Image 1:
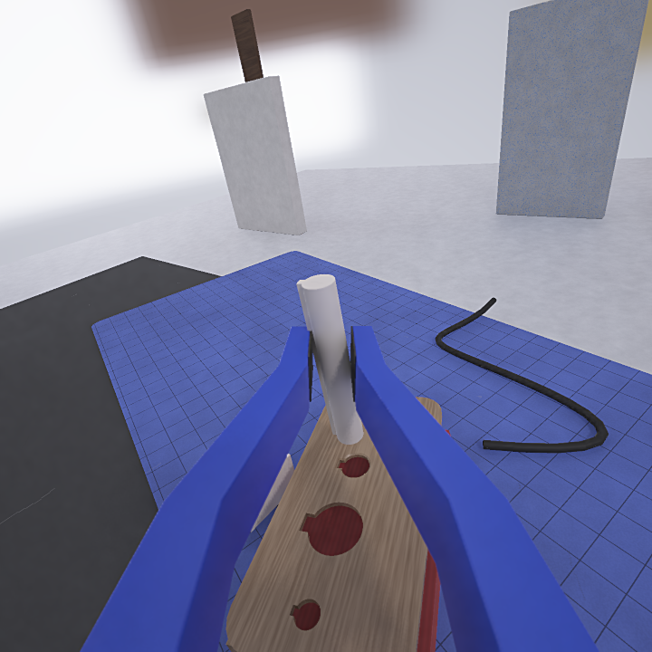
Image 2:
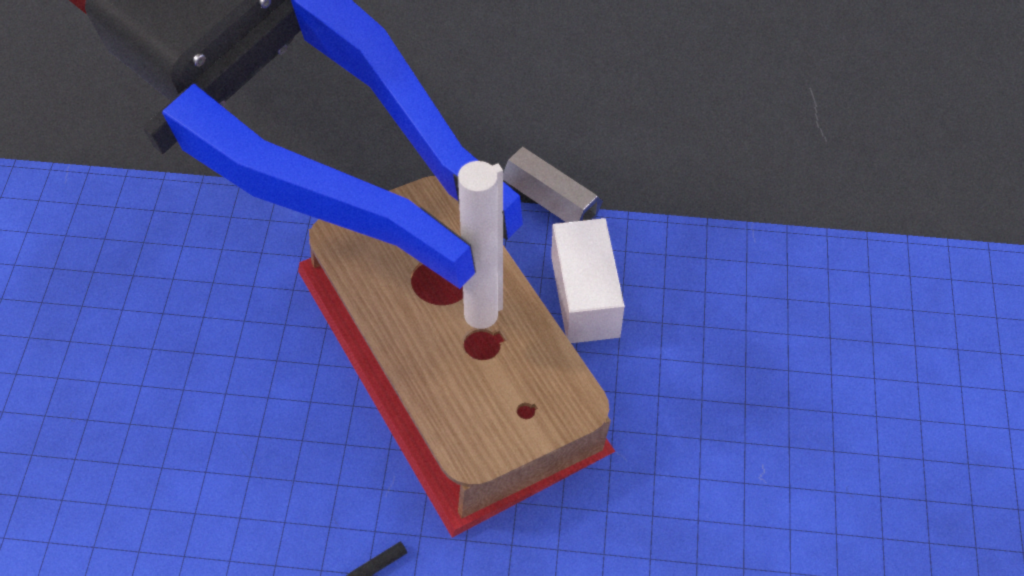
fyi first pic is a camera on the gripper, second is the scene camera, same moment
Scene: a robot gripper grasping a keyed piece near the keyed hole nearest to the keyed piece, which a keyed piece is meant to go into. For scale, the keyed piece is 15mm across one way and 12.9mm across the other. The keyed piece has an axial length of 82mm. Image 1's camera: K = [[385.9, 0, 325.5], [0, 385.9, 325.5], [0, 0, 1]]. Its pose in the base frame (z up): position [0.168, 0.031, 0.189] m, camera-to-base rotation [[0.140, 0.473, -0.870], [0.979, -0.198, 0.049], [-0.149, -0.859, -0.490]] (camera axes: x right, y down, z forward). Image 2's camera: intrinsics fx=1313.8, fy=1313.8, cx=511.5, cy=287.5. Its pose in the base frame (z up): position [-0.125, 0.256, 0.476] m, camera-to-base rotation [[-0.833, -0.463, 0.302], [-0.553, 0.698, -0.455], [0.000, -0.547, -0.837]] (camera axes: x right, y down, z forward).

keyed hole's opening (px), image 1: [355, 464]
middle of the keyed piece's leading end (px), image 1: [350, 434]
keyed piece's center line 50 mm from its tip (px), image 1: [332, 350]
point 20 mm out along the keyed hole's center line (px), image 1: [347, 436]
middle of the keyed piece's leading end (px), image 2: [481, 314]
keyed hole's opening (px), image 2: [482, 343]
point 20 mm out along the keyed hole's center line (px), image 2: [485, 315]
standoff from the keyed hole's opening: 22 mm
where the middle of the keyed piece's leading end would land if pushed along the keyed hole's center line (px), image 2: [478, 345]
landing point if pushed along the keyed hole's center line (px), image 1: [358, 465]
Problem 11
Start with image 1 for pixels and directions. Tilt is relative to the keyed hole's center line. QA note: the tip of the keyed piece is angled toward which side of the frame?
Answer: Left
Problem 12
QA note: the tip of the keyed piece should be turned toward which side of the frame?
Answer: Right
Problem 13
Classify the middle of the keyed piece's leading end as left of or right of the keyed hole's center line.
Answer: right
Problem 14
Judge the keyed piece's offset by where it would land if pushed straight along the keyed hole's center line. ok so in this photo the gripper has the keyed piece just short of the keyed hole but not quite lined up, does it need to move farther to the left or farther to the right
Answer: farther to the left
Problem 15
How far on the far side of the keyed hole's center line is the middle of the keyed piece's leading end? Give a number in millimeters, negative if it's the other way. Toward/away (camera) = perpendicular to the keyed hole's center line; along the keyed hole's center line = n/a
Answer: -1
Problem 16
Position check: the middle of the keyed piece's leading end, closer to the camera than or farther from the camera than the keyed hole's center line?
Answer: closer
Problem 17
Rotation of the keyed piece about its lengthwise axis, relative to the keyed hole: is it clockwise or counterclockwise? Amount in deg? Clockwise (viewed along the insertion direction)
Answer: clockwise, 2°
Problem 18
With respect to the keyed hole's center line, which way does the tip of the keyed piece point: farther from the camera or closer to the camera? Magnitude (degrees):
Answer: farther, 3°
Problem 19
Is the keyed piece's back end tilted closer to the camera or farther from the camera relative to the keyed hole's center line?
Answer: closer
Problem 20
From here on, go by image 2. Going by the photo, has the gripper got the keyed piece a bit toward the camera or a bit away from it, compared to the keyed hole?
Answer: A bit toward the camera, 1 mm.
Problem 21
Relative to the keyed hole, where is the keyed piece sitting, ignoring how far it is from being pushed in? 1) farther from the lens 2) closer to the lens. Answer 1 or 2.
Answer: 2
